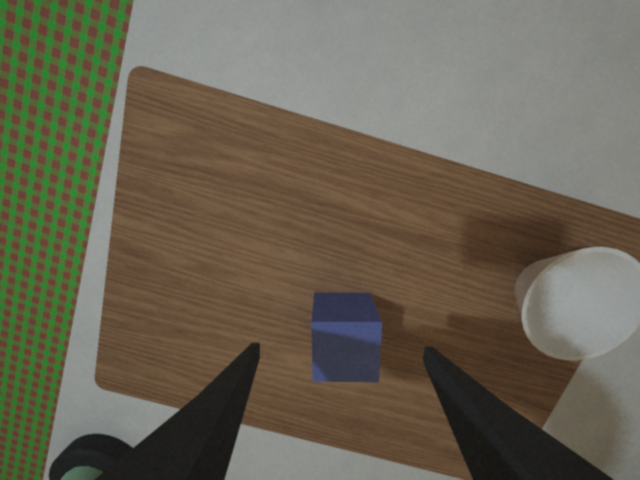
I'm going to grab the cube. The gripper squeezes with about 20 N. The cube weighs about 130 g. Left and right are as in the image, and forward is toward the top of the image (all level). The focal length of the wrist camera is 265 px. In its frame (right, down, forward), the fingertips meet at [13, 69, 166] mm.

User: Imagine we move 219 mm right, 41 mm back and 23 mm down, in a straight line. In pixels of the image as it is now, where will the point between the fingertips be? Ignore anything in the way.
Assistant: [638, 384]

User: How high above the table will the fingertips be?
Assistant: 62 mm

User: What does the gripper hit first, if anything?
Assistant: Nothing

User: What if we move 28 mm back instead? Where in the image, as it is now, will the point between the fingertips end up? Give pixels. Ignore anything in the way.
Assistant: [340, 389]

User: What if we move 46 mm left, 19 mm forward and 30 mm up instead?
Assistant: [254, 355]

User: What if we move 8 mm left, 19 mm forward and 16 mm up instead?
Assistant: [328, 339]

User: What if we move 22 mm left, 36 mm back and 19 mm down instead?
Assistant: [308, 377]
